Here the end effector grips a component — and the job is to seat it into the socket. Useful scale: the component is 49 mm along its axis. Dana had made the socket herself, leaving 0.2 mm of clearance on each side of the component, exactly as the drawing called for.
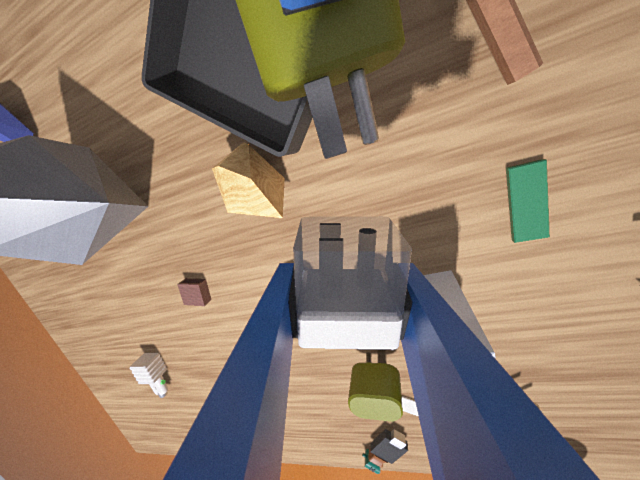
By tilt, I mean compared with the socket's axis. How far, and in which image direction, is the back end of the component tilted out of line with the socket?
16° to the left
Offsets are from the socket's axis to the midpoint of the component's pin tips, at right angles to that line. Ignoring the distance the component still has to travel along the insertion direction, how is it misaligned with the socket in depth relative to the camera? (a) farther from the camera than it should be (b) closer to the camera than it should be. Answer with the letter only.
a
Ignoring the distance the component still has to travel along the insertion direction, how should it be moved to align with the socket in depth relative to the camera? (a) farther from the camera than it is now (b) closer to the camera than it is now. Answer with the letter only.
b
